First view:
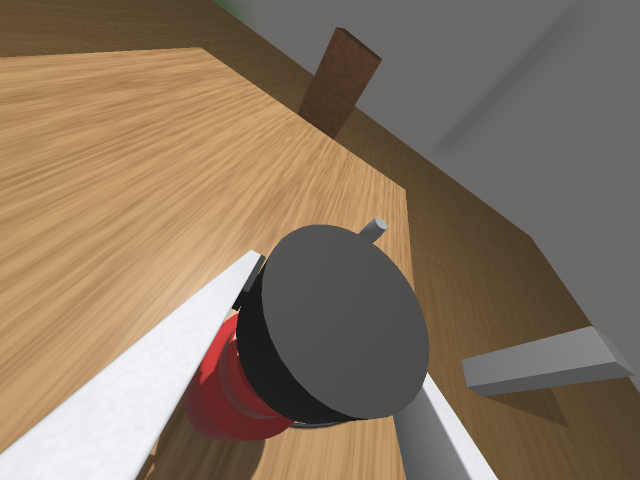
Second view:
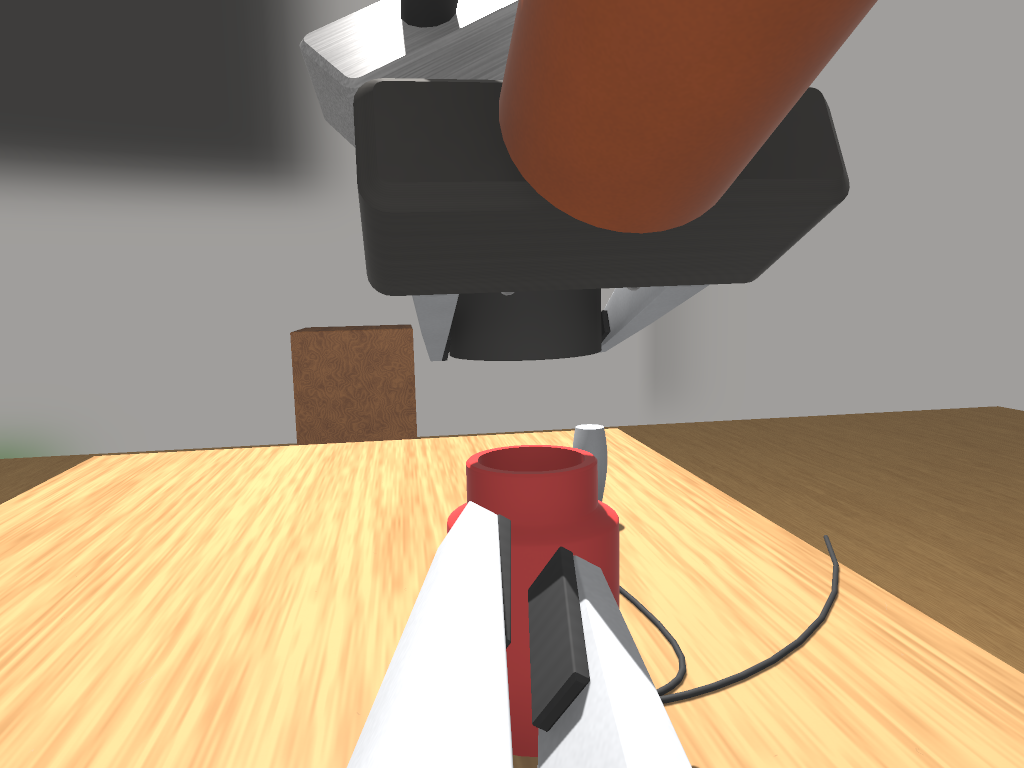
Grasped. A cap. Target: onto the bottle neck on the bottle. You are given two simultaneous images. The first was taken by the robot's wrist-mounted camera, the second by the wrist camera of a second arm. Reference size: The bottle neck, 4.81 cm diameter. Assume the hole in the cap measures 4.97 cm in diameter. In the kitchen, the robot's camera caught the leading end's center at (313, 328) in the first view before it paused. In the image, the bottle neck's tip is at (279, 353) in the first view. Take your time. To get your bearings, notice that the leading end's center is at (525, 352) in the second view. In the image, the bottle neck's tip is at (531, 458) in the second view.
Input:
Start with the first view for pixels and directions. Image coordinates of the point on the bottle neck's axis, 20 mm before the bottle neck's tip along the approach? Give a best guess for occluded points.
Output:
(297, 341)
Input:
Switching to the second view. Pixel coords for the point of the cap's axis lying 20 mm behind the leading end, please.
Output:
(523, 295)
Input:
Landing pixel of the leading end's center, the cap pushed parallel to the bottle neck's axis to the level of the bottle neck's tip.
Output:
(527, 459)
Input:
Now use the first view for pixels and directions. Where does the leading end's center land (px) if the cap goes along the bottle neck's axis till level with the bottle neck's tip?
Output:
(275, 355)
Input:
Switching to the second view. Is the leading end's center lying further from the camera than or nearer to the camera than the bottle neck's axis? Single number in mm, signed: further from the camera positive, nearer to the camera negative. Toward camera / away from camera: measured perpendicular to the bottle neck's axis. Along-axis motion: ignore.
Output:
-2.0
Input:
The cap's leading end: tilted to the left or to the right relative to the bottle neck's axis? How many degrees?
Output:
right, 1°
